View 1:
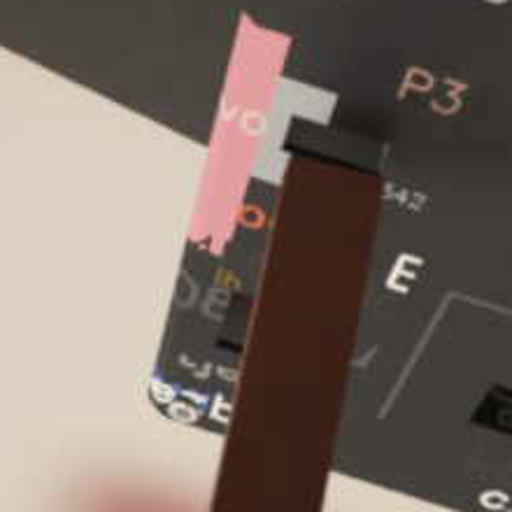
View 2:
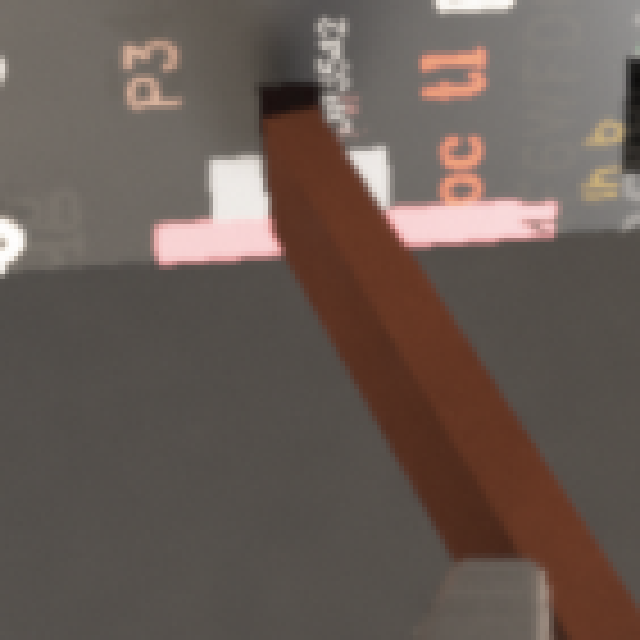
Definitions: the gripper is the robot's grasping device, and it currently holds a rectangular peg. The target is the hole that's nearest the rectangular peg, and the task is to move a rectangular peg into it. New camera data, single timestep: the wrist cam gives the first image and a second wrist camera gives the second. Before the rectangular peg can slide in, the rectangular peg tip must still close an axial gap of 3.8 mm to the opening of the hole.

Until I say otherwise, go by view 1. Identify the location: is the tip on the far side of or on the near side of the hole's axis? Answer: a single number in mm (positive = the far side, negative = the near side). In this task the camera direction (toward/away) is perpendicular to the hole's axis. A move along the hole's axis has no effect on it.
-0.2
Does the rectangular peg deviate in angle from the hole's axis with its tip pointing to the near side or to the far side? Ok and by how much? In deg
16° to the near side
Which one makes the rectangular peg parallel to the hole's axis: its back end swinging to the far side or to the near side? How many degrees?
16° to the near side
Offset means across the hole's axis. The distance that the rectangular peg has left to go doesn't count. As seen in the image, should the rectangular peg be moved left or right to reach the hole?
Left
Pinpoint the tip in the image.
(334,174)
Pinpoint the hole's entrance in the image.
(334,148)
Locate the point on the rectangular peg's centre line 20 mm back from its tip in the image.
(295,361)
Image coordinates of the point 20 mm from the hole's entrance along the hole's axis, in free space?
(293,293)
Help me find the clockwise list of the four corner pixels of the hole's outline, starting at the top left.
(292,113), (391,146), (375,182), (280,150)
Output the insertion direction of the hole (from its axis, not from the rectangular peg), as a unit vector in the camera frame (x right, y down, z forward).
[0.24, -0.80, 0.55]
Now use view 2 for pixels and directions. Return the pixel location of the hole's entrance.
(293,138)
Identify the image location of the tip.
(292,166)
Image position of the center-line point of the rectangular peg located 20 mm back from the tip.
(391,332)
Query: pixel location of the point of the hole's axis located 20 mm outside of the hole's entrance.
(308,331)
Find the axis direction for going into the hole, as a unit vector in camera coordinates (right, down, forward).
[-0.10, -0.52, 0.85]
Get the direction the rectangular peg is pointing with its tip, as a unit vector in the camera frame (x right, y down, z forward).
[-0.37, -0.42, 0.83]
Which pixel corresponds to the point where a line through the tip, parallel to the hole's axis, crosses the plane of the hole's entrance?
(289,132)
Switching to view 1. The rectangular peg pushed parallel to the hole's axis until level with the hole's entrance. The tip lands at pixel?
(341,148)
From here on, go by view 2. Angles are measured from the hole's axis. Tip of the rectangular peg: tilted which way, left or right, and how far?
16° to the left
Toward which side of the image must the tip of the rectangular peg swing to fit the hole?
Right
